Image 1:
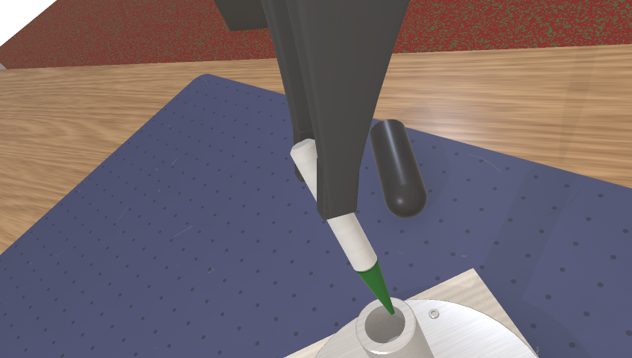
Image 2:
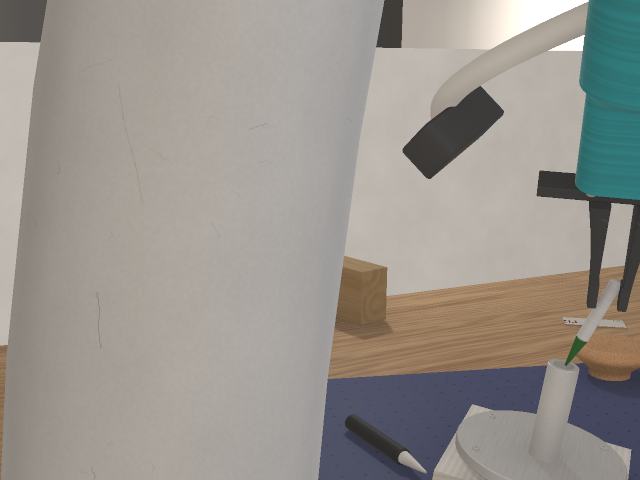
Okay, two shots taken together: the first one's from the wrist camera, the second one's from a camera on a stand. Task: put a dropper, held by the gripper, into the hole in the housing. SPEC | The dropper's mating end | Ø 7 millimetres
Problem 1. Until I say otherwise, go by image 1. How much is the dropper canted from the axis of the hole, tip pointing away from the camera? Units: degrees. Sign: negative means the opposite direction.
-17
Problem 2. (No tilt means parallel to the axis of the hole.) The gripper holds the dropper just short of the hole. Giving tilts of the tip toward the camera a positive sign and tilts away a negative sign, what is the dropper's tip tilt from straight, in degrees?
+17°
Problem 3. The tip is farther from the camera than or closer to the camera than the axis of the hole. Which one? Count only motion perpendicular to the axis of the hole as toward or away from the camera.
farther
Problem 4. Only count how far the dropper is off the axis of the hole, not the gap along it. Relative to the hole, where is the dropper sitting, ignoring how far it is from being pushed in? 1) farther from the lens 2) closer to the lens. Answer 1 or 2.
1
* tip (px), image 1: (392, 312)
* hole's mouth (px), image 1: (384, 323)
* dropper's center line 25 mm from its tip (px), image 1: (356, 245)
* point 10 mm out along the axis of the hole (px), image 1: (374, 304)
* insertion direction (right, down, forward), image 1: [0.37, 0.71, 0.59]
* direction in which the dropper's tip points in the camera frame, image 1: [0.45, 0.83, 0.33]
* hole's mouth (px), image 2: (563, 365)
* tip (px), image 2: (565, 365)
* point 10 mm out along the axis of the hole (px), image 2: (567, 349)
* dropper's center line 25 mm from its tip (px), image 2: (587, 329)
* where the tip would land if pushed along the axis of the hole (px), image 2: (565, 367)
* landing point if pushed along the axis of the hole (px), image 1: (393, 315)
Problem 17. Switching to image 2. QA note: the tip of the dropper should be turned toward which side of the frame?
Right
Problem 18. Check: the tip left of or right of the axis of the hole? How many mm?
0.9 mm right
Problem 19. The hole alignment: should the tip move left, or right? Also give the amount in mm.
0.9 mm left
